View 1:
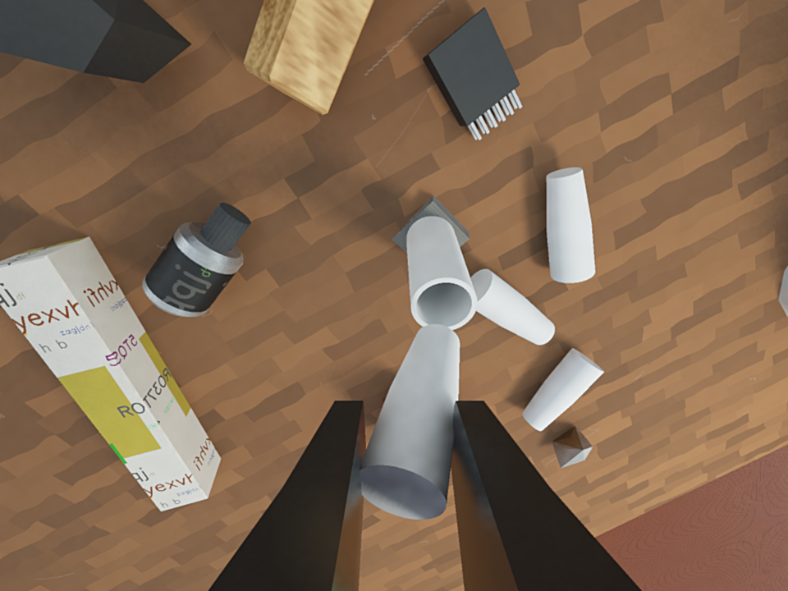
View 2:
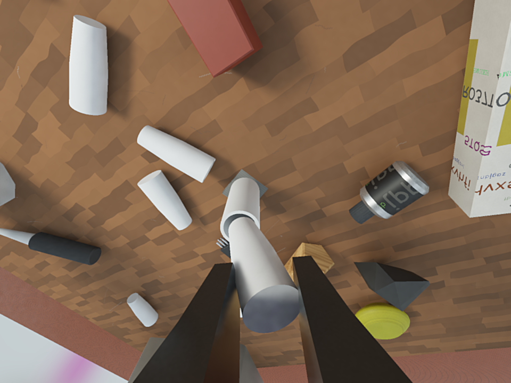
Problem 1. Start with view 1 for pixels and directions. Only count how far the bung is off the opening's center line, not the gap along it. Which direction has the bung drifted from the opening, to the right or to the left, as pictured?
It has drifted to the left.
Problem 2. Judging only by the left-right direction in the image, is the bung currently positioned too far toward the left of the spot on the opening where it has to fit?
Yes
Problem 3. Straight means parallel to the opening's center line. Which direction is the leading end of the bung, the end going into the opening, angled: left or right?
right
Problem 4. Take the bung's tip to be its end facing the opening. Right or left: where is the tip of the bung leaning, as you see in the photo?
right
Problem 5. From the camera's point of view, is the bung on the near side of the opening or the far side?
The far side.
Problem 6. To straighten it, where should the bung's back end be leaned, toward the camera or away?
It should be leaned away from the camera.
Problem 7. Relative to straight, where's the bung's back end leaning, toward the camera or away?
It's leaning toward the camera.
